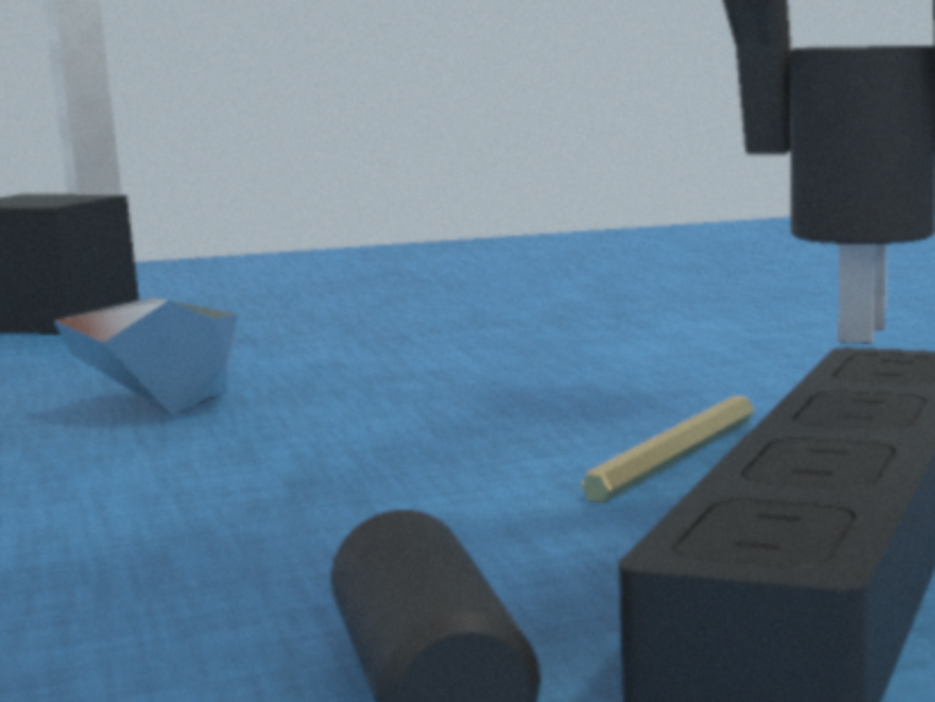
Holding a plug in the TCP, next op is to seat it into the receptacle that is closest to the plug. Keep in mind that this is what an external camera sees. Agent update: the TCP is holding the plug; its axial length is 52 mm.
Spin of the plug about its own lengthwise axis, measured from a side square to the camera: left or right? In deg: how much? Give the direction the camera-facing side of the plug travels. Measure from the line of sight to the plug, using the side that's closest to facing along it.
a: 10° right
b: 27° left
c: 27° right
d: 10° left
d
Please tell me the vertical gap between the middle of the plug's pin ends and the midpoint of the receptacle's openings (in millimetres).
14.0 mm
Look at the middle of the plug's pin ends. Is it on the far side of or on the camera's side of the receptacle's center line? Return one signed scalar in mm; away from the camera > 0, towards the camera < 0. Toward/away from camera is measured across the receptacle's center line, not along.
+0.2
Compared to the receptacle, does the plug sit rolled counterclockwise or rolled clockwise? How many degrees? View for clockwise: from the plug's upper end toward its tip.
0°
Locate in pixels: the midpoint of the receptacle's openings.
(861, 409)
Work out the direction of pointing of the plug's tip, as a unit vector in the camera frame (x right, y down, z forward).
[0.02, 0.97, 0.25]
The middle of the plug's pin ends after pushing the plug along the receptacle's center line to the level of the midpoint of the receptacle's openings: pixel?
(861, 409)
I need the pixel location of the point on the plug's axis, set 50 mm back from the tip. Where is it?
(865, 59)
